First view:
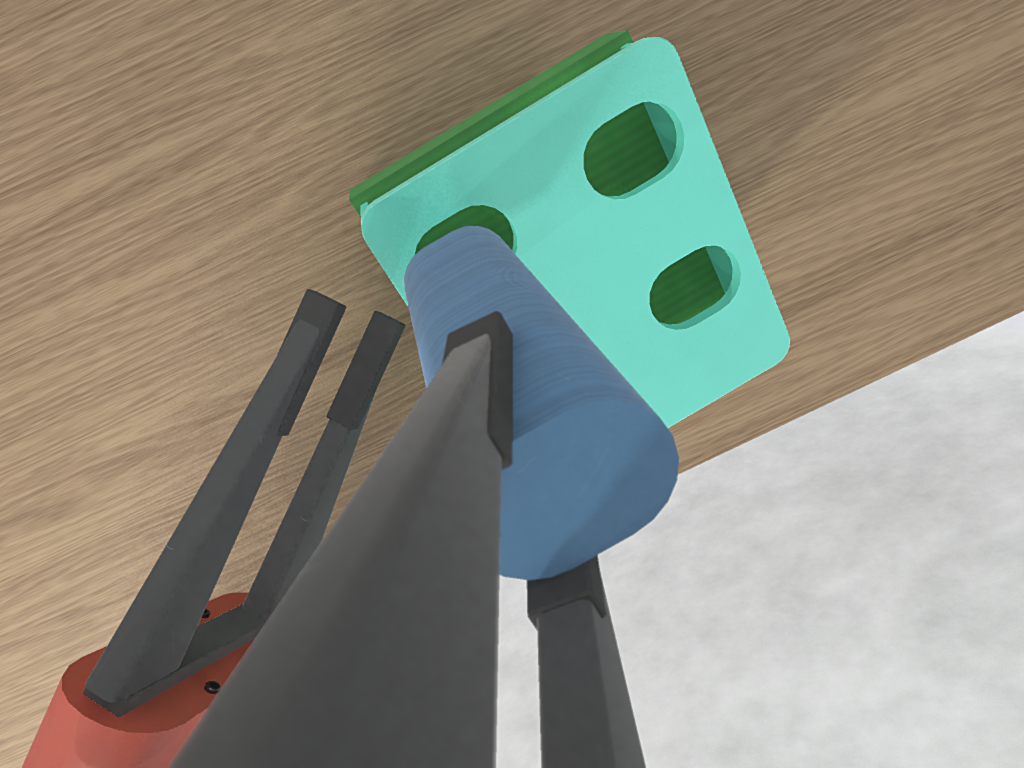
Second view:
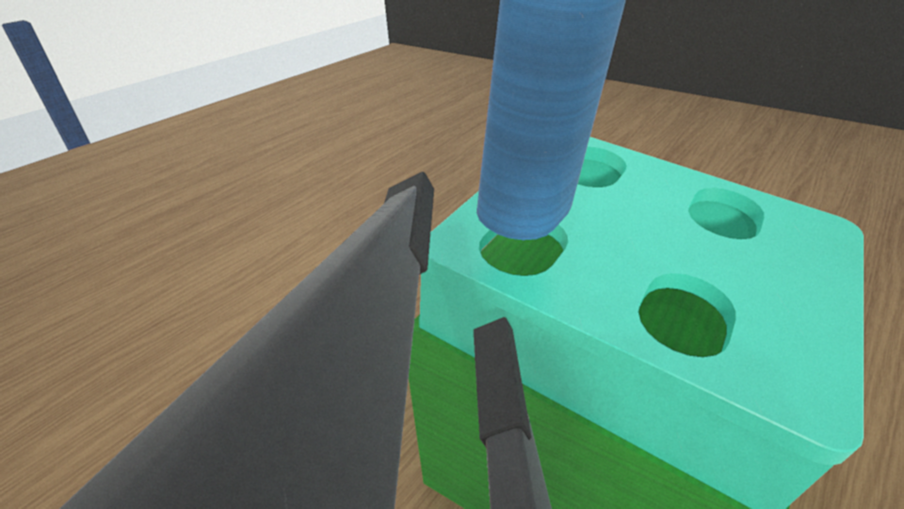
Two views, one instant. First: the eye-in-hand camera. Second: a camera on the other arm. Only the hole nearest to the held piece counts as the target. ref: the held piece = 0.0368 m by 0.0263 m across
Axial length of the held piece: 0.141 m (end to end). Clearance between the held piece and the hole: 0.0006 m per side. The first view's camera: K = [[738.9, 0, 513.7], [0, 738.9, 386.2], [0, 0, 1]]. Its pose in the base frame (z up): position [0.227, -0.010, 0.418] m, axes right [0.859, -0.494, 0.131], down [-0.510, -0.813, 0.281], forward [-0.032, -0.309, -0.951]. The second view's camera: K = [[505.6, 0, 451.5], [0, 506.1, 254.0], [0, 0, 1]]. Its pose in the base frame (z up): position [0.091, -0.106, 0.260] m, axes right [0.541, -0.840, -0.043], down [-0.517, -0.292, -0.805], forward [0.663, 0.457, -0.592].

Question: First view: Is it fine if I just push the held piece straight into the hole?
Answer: No. Move the held piece 5.3 mm right and 2.8 mm toward the top of the picture. Then guide it straight in.
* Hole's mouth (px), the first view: [466, 252]
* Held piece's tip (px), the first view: [458, 273]
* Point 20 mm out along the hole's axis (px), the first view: [474, 265]
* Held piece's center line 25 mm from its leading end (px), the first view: [468, 294]
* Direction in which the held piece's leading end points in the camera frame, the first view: [-0.19, -0.38, 0.90]
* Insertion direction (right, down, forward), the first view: [-0.19, -0.38, 0.90]
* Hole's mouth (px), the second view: [524, 242]
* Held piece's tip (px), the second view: [524, 206]
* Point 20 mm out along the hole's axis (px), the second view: [533, 195]
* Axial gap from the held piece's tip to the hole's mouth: 18.8 mm
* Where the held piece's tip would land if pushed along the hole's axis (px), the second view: [516, 250]
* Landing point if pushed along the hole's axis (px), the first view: [451, 261]
